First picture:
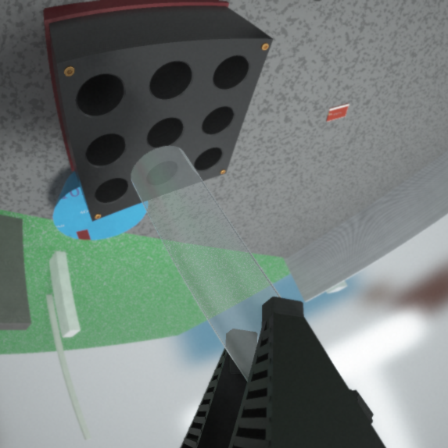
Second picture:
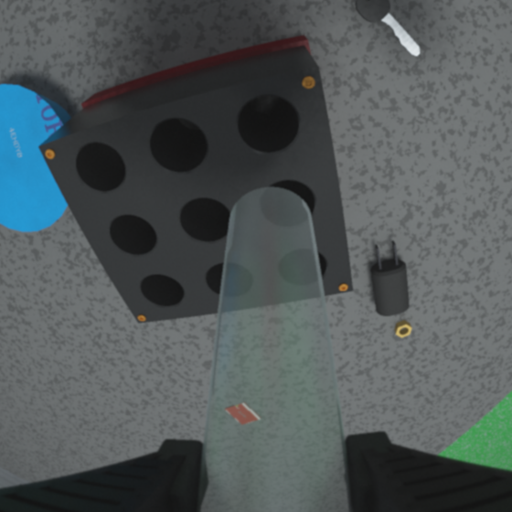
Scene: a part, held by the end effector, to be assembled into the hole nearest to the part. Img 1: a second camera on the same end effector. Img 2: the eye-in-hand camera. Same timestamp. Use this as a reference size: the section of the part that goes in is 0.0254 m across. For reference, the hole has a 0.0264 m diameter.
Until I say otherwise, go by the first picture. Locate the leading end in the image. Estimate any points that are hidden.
[157, 166]
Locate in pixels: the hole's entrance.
[101, 96]
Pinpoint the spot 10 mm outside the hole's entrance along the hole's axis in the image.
[105, 106]
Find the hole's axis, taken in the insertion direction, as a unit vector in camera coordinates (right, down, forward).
[-0.54, -0.78, 0.31]
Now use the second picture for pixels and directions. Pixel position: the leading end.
[270, 220]
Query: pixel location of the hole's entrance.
[268, 125]
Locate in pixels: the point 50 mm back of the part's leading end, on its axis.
[273, 353]
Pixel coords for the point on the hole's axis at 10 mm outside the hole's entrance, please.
[268, 134]
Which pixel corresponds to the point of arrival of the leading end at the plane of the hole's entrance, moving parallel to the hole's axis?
[268, 147]
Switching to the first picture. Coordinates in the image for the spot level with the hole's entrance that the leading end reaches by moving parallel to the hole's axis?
[118, 95]
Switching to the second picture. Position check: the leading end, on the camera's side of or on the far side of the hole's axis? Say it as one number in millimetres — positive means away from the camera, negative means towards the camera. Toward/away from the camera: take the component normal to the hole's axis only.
+10.1
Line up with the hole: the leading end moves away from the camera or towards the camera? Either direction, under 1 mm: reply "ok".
towards
